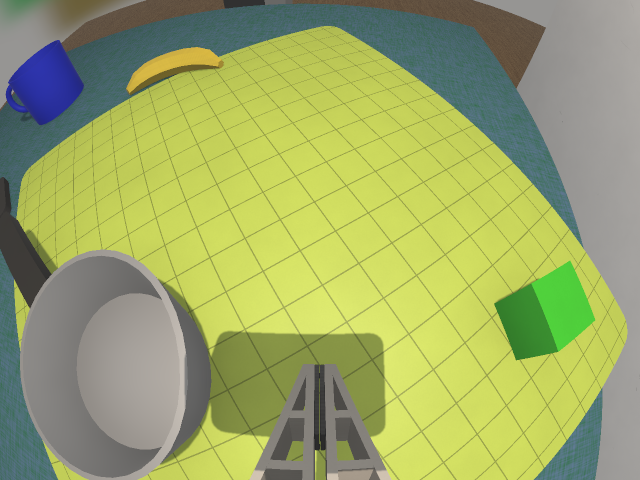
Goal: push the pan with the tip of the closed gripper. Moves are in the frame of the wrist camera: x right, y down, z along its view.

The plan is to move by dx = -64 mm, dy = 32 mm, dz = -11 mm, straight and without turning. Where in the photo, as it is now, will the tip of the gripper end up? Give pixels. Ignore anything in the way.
(184, 432)

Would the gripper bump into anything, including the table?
Yes

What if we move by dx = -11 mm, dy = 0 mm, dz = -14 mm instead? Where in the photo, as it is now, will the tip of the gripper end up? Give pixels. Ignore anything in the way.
(291, 389)

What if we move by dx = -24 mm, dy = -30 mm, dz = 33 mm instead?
(272, 295)

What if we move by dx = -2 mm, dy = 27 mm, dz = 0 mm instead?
(314, 424)
